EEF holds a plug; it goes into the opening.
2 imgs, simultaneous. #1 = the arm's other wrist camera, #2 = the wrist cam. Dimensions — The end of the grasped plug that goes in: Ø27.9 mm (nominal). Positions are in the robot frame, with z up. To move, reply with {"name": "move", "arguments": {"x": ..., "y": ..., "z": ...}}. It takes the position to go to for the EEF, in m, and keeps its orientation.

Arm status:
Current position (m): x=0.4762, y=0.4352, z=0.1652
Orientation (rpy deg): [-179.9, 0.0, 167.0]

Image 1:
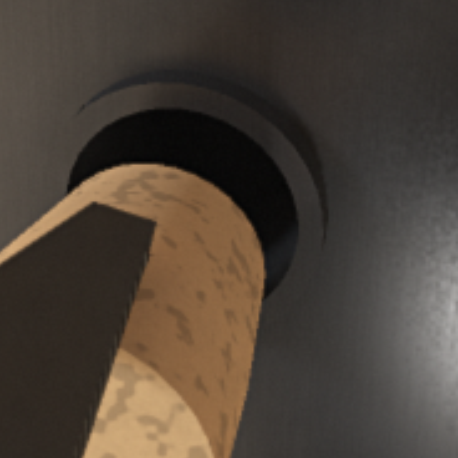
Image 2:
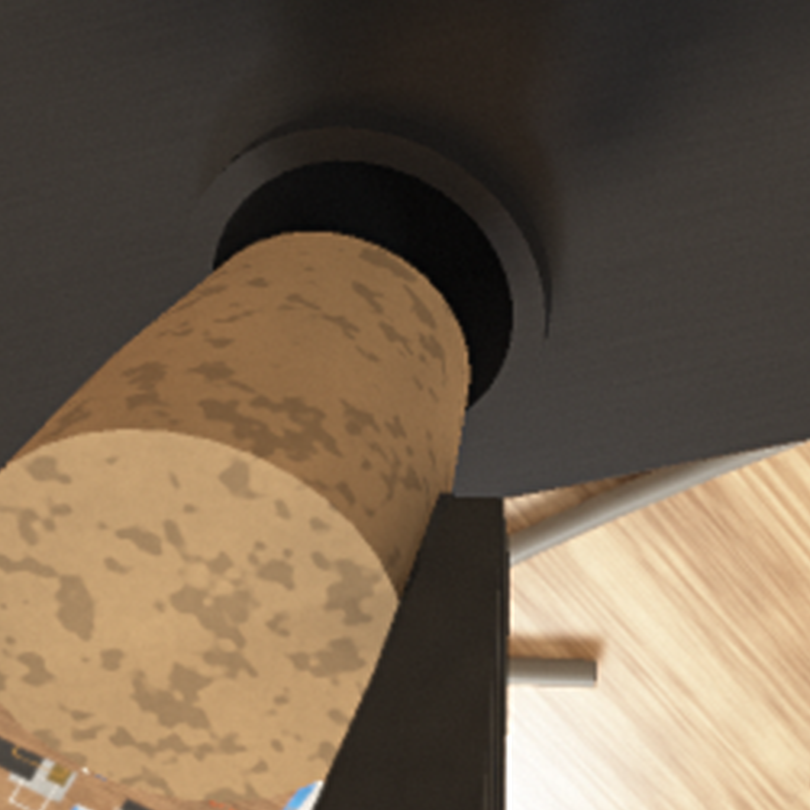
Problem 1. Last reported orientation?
[-179.9, 0.0, 167.0]
